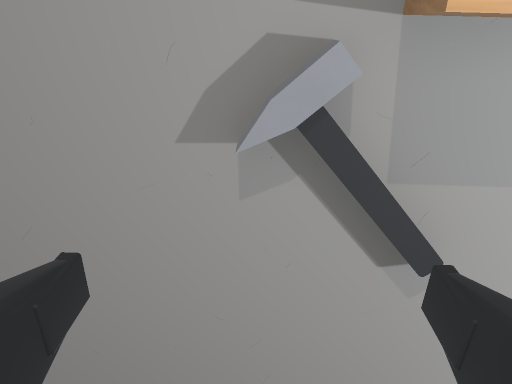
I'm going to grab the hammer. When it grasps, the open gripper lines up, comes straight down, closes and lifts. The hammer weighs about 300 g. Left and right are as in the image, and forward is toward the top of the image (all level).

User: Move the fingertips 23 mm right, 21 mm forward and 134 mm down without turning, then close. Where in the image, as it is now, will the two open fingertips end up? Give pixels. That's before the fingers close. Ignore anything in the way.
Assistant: (216, 108) and (381, 113)

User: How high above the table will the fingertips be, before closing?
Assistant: 19 mm

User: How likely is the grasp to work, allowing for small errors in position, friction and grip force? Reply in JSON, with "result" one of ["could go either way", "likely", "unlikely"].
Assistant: {"result": "likely"}

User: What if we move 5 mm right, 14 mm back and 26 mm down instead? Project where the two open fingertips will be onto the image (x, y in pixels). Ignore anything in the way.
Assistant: (139, 261) and (404, 270)
